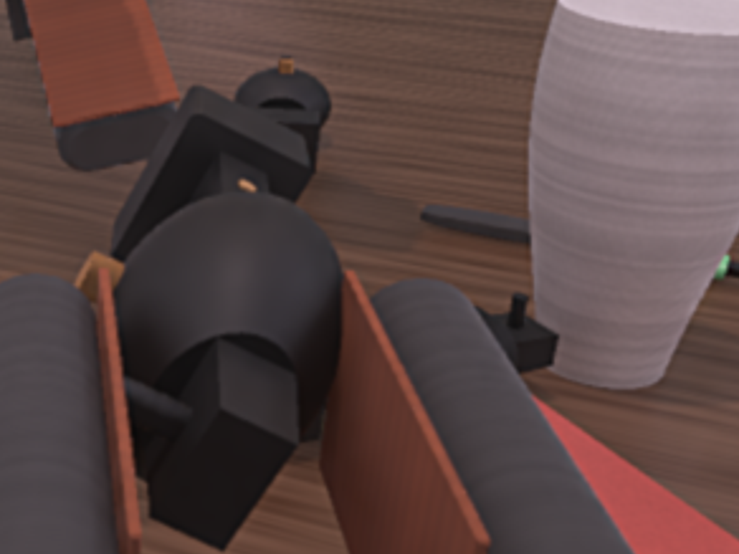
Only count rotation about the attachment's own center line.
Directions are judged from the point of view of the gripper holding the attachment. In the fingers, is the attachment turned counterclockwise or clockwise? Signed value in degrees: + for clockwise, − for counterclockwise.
25
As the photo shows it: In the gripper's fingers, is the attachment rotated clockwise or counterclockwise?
clockwise
